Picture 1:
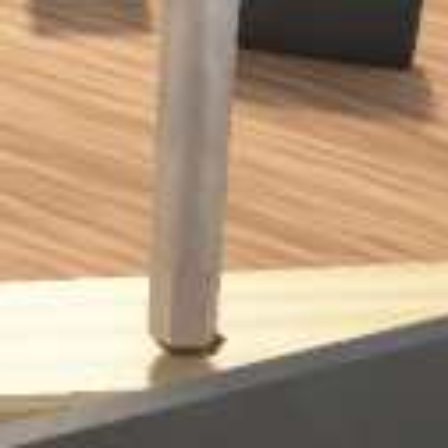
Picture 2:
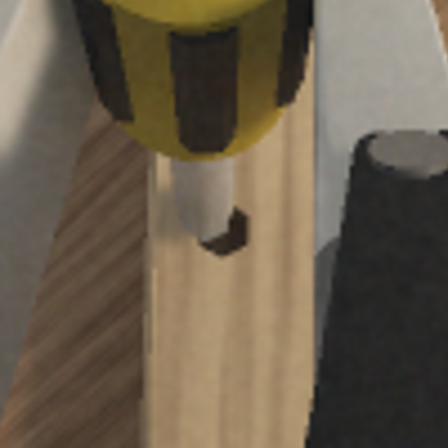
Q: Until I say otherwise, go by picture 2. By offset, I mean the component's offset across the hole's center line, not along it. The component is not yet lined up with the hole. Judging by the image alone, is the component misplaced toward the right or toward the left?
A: Toward the left

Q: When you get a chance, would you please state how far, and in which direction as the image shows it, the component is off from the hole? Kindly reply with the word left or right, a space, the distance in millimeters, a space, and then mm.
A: left 2 mm

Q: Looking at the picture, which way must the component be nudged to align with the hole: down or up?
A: Down

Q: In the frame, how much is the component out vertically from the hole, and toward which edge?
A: 1 mm, toward the top edge

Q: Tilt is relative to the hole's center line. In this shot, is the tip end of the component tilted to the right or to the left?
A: It's tilted to the left.
